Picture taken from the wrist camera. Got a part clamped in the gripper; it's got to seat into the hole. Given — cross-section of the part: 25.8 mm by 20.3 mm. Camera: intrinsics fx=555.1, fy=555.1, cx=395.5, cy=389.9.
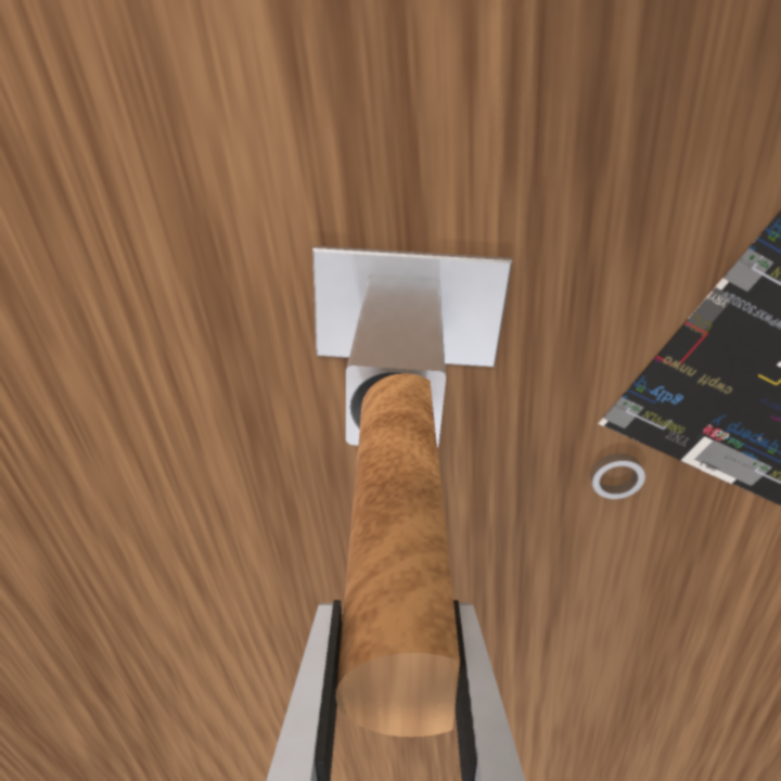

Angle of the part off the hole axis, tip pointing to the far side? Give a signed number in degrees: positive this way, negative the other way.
0.6
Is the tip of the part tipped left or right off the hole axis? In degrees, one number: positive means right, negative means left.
-2.7
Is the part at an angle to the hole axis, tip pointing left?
Yes
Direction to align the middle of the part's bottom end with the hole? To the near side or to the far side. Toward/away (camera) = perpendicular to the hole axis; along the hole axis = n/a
Far side
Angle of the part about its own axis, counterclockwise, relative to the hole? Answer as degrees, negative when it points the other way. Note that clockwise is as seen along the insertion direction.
2.7
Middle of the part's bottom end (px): (404, 410)
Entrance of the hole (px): (393, 409)
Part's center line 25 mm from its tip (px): (406, 465)
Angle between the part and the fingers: 2.4°
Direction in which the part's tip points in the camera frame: [0.00, -0.54, 0.84]
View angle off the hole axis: 34.9°
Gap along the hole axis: 7 mm
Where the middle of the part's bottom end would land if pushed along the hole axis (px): (405, 397)
